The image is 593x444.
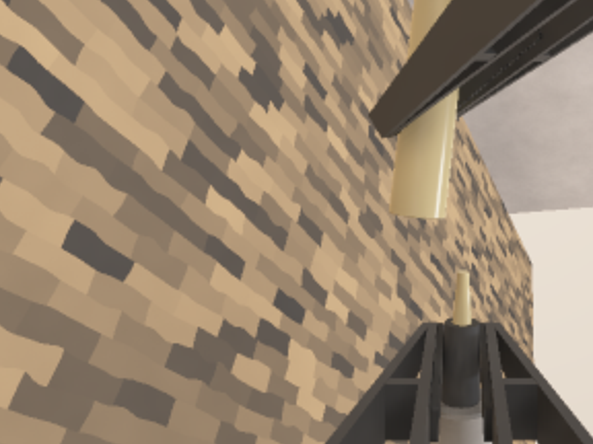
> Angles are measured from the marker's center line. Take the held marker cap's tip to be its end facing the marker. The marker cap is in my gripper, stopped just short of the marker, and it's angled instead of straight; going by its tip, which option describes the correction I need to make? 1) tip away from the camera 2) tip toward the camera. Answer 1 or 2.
1
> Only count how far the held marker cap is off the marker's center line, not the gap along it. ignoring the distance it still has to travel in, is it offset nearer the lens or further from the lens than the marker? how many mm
nearer the lens, 3.1 mm
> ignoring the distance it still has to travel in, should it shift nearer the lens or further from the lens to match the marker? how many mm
further from the lens, 3.1 mm
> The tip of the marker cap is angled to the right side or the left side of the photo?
It is angled to the left side.
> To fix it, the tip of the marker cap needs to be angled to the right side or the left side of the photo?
It needs to be angled to the right side.
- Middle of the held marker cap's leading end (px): [416, 215]
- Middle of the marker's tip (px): [463, 271]
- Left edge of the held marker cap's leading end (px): [388, 212]
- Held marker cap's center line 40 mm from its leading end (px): [438, 26]
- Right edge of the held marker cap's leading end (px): [445, 218]
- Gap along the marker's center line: 11.8 mm
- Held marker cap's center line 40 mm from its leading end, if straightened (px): [422, 22]
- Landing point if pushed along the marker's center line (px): [415, 274]
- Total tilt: 6°
